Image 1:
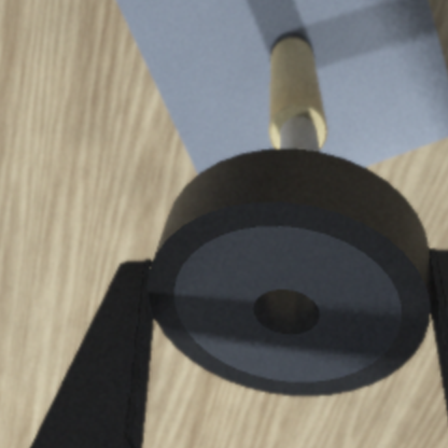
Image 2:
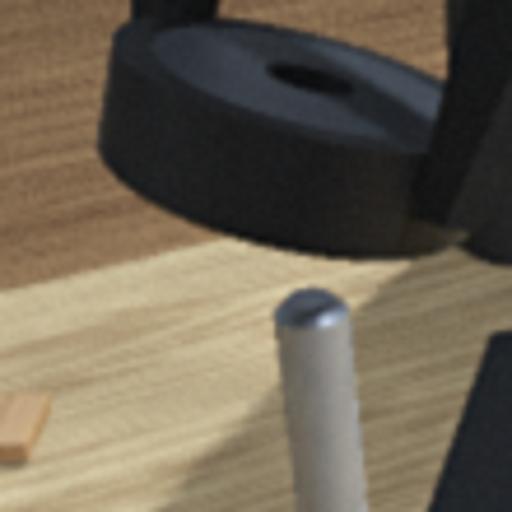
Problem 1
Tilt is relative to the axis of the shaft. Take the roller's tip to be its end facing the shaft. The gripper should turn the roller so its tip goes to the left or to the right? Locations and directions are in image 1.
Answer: So the tip goes to the left.
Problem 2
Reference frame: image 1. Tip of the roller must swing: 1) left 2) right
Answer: 1
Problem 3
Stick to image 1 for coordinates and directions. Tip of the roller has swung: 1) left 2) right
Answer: 2
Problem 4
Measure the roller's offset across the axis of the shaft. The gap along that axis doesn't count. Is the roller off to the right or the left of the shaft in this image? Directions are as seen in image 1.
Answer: The left
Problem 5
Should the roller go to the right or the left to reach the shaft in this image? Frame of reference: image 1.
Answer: The right
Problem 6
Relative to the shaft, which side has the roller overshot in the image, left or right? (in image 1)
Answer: Left
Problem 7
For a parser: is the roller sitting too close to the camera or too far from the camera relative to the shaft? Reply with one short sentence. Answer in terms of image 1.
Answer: It is too close to the camera.
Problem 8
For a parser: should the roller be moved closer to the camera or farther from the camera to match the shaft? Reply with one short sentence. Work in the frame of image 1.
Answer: It should be moved farther from the camera.
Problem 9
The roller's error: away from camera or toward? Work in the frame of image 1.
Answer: Toward the camera.
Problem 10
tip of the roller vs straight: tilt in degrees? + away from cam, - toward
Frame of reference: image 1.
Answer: -15°
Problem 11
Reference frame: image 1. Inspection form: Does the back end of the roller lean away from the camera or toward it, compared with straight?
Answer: The back end leans 15° away from the camera.
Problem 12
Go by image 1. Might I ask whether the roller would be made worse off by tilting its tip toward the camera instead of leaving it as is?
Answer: Yes
